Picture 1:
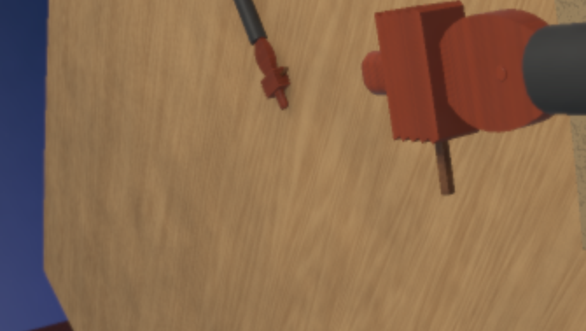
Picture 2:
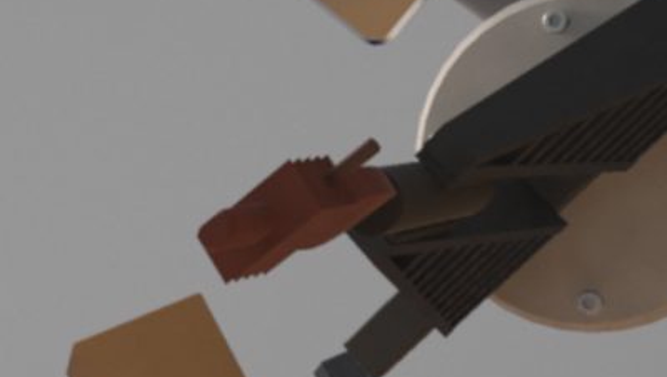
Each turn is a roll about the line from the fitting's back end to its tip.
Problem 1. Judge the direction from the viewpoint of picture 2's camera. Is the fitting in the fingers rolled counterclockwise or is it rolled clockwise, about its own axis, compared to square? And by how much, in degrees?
clockwise, 9°

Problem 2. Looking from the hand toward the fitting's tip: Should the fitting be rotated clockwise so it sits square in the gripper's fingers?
yes

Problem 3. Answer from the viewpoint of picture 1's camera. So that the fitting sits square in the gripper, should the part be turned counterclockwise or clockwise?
clockwise
